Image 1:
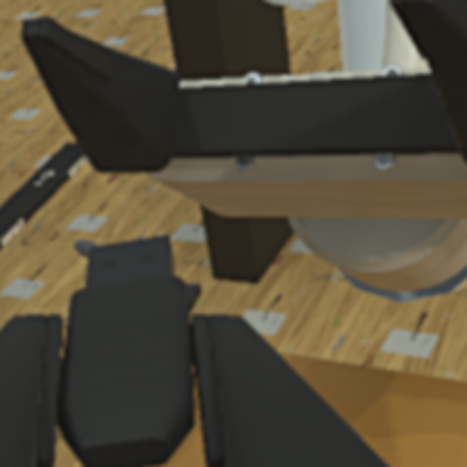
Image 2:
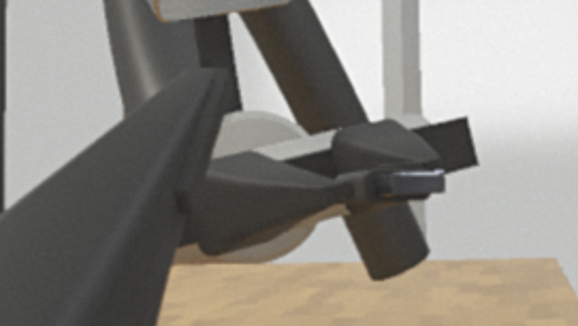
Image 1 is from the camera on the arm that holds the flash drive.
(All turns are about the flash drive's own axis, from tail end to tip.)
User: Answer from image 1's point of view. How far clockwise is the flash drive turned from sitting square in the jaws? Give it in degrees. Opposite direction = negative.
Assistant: -12
